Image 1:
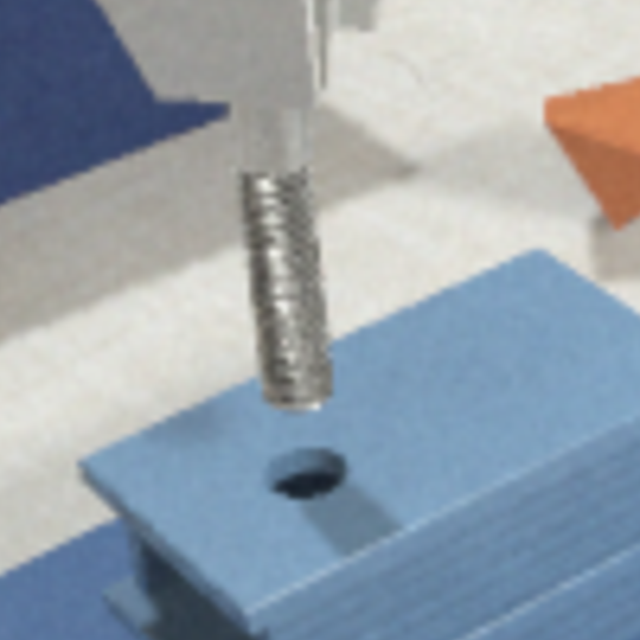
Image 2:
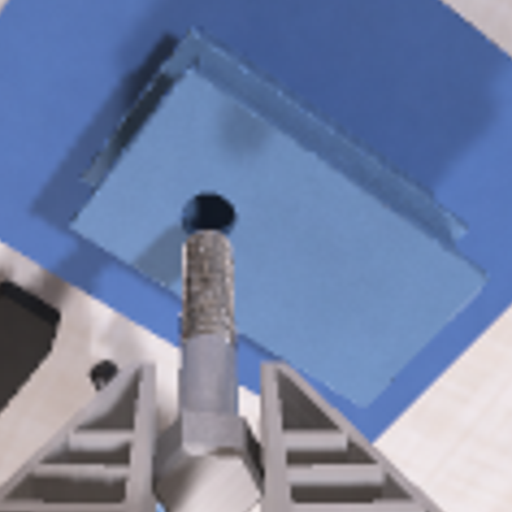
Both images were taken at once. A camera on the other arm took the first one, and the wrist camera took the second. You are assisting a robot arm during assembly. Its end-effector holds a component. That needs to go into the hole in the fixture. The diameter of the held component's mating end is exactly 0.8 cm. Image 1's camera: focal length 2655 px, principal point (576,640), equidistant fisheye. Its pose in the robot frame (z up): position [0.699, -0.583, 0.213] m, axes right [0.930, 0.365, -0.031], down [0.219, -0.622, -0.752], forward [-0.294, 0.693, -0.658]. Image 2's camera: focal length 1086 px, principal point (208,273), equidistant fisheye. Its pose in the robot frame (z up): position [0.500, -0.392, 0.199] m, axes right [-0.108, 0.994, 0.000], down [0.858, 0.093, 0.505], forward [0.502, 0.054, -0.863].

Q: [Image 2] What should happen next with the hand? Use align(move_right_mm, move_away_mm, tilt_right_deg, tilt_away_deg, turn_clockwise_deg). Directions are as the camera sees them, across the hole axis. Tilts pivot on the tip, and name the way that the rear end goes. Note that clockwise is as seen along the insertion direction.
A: align(0.1, -0.2, 0, 0, 0)

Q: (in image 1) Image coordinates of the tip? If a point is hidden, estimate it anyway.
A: (298,392)

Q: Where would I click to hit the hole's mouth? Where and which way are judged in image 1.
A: (306,472)

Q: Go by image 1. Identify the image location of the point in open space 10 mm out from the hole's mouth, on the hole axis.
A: (297,398)

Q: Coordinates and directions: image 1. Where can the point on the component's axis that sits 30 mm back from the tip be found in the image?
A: (272,151)

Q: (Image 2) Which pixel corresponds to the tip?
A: (208,250)

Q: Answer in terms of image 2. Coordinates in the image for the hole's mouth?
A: (208,217)

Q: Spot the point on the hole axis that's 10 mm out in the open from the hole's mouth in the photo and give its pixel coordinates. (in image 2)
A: (208,246)

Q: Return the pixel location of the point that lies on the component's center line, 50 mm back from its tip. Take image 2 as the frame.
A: (208,455)

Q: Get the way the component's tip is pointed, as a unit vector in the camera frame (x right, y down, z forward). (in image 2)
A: [0.00, -0.51, 0.86]

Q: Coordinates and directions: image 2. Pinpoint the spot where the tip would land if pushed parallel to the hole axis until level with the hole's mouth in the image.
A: (208,218)

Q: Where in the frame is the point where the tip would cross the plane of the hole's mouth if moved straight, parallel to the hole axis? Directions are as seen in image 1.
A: (307,473)

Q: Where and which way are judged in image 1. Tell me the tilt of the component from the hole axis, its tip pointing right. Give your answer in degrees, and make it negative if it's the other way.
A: -0.2
